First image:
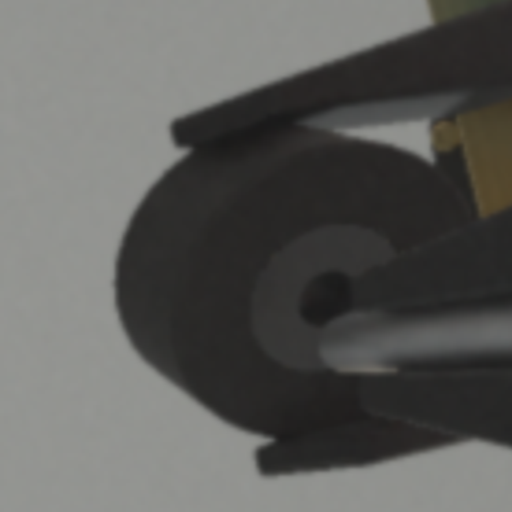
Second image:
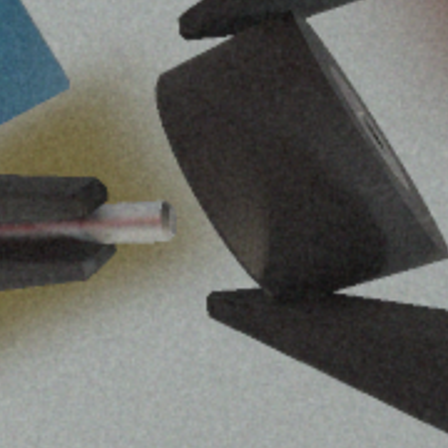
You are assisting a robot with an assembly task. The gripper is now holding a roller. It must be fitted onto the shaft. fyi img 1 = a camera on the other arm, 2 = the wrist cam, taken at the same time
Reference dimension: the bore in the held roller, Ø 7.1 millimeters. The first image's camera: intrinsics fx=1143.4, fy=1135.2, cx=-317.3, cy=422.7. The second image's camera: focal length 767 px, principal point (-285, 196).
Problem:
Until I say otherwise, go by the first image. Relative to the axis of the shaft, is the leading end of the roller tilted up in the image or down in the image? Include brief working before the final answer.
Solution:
Leading end at (327, 299)
10 mm back along its center line: (284, 279)
If it were straight, that would be at (287, 305)
The difference has a component of 26.6 px up in the image
At about 7.67 px/mm, that's 26.6 / 7.67 = 3.5 mm
Its rear end leans asin(3.5 / 10) = 20° that way, so its leading end points down in the image
Answer: down
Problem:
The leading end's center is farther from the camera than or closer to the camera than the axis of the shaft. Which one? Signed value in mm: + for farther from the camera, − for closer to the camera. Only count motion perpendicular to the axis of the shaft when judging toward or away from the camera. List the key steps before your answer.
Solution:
The first image: leading end at (327, 299), shaft at (344, 344)
The second image: leading end at (222, 185), shaft at (173, 220)
Let g be the gap along the axis, d the offset away from the first image's camera, and s the offset downward in the first image
s ≈ -5.6 mm
In the first image it looks 1.4 mm out along the axis: 0.46 g - 0.89 d - 0.04 s = 1.4
In the second image it looks 6.7 mm out along the axis: 0.97 g - 0.22 d + 0.04 s = 6.7
Solving: g = 7.7 mm, d = 2.7 mm
Answer: 2.7
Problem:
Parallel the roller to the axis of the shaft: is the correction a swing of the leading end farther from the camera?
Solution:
no
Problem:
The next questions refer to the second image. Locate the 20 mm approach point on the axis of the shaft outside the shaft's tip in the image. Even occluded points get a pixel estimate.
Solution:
(333, 213)
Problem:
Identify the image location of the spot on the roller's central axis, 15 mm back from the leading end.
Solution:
(339, 138)
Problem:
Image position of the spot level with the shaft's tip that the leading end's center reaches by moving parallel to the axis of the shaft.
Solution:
(164, 189)
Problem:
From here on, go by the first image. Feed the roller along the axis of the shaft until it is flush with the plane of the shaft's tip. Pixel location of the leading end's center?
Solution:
(362, 293)
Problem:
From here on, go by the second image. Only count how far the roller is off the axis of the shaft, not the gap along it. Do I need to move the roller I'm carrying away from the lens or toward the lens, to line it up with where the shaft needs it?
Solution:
I need to move it away from the lens.
